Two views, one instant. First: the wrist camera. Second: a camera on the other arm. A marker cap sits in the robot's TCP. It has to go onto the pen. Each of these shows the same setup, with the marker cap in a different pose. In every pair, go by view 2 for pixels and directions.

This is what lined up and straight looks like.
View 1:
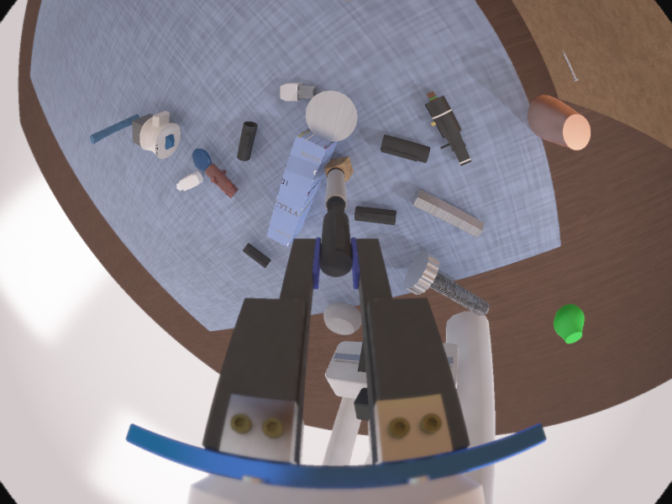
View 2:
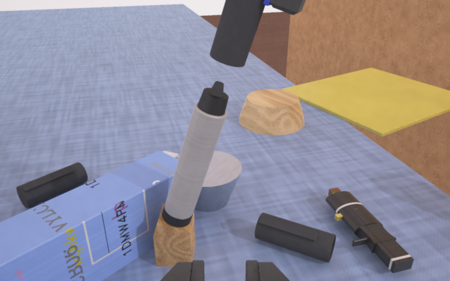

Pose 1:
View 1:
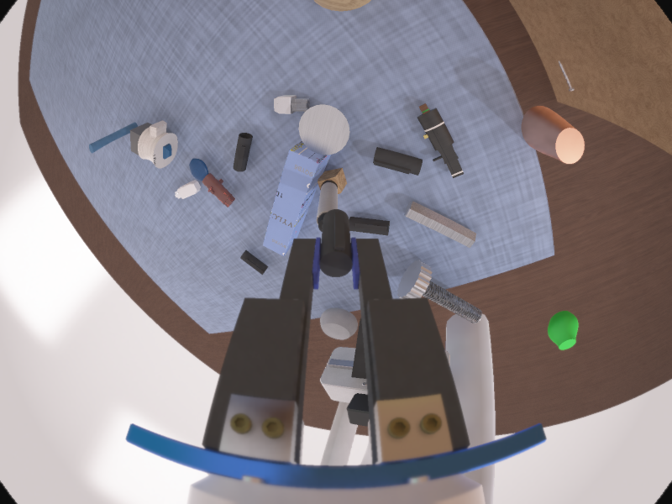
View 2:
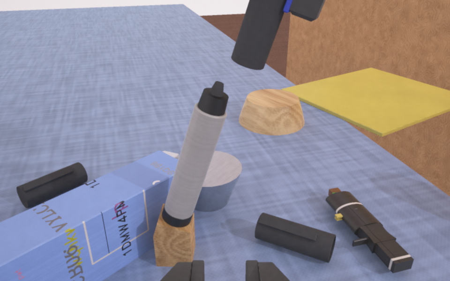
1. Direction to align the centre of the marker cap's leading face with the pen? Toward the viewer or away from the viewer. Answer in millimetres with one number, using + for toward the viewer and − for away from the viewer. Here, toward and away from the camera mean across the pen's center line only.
+11
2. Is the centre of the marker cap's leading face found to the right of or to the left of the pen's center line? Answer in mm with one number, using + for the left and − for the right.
-9
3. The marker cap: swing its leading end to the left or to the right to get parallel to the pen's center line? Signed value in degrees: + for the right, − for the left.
0
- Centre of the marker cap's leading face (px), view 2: [247, 62]
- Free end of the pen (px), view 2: [219, 83]
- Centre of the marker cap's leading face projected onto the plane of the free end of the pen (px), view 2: [240, 82]
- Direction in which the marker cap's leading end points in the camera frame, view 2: [-0.29, 0.84, 0.46]

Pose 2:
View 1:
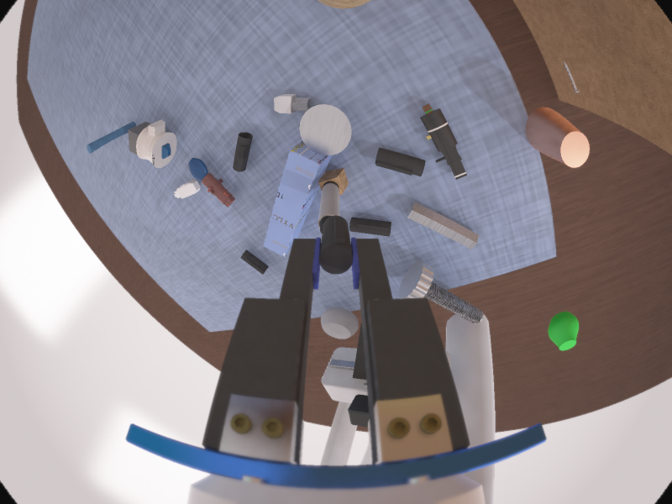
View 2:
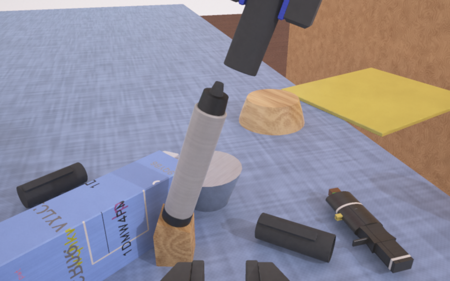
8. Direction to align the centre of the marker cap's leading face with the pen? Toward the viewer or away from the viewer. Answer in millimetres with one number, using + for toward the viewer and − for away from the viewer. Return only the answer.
+7
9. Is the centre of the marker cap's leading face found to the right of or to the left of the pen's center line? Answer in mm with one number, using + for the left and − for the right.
-7
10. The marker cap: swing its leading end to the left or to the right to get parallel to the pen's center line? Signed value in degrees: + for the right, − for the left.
+3
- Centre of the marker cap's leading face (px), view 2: [239, 69]
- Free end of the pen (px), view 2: [219, 83]
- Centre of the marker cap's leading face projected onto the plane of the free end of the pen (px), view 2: [235, 82]
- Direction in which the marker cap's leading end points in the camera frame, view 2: [-0.36, 0.89, 0.29]

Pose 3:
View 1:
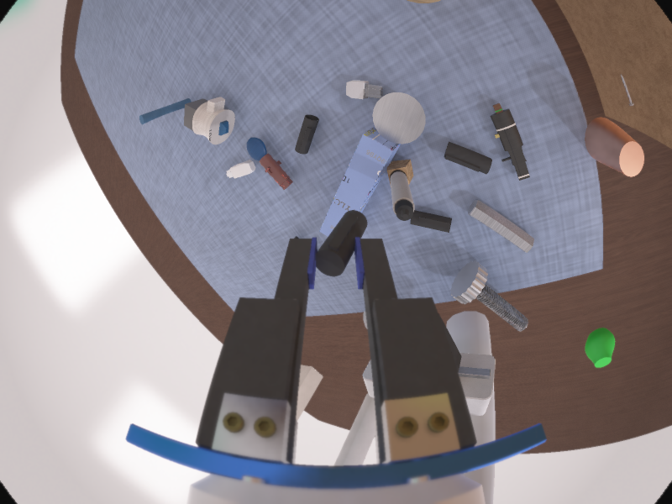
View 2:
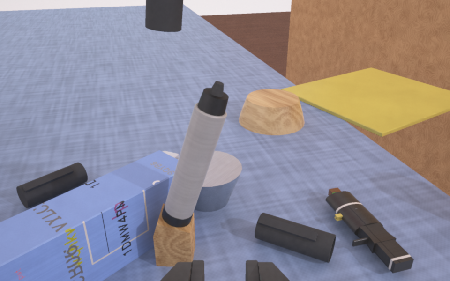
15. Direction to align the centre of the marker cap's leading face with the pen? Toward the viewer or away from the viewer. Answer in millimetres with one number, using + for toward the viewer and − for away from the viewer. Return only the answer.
+10
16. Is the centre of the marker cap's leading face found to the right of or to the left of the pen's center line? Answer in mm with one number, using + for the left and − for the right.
+29
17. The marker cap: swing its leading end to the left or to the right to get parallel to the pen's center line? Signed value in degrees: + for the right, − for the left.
-11
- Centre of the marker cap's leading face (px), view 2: [163, 28]
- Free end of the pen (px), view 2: [219, 83]
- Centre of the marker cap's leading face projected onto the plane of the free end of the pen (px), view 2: [157, 56]
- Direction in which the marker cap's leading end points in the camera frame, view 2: [-0.11, 0.90, 0.42]
